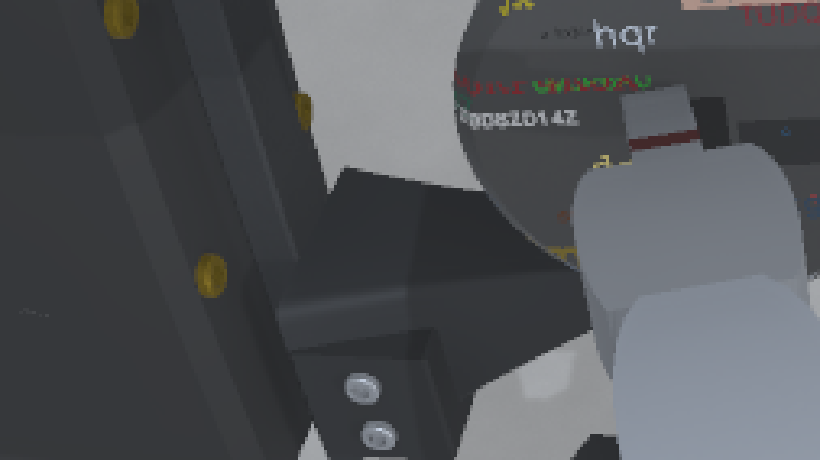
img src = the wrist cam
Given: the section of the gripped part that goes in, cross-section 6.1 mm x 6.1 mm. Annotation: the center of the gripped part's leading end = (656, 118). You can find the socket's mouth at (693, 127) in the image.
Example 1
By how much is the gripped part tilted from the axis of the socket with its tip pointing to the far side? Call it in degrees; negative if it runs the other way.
14
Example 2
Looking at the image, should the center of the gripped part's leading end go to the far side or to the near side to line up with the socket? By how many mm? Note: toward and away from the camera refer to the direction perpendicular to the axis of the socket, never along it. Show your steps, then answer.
Tip at (656, 118), socket at (693, 127)
Gap along the axis ≈ 1.4 mm
Pushed straight in, it lands at (658, 110)
Its miss has a component of 10.3 px to the near side
Scale that way ≈ 8.38 px/mm
Offset = 10.3 / 8.38 = 1.2 mm
Final answer: far side, 1.2 mm
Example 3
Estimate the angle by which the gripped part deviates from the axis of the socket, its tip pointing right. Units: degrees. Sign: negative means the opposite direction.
-10
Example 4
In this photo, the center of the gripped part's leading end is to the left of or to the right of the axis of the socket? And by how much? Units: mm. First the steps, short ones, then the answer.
Tip at (656, 118), socket at (693, 127)
Gap along the axis ≈ 1.4 mm
Pushed straight in, it lands at (658, 110)
Its miss has a component of 37.4 px left
Scale that way ≈ 10.42 px/mm
Offset = 37.4 / 10.42 = 3.6 mm
Final answer: left, 3.6 mm
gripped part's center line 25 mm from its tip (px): (686, 242)
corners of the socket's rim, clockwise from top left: (653, 100), (724, 96), (732, 153), (663, 156)
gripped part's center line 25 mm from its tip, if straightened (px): (620, 293)
